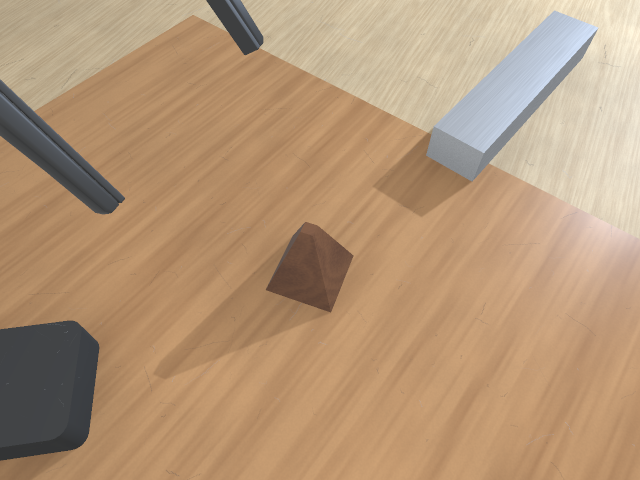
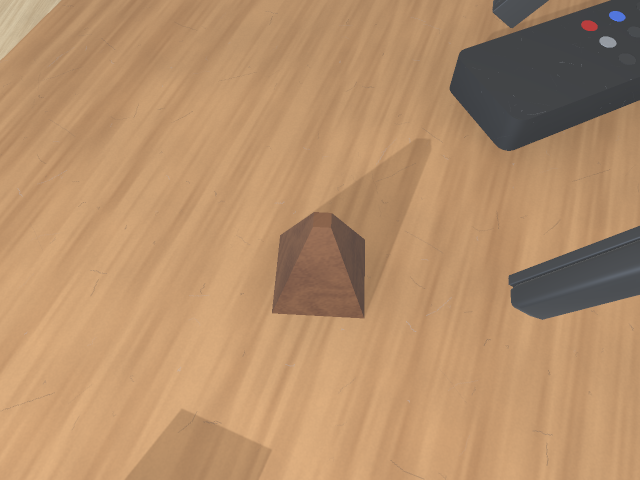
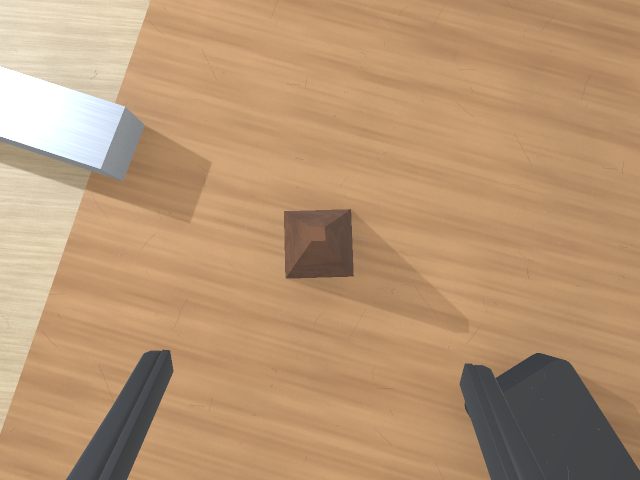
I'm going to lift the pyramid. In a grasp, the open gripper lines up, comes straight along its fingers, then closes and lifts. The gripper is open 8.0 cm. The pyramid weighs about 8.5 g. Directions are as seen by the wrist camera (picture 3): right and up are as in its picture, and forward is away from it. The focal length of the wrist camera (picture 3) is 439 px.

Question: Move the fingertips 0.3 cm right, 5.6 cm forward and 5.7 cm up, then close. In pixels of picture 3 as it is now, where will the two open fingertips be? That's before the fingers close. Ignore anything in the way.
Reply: [225, 181] and [423, 189]

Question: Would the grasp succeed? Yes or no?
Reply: No
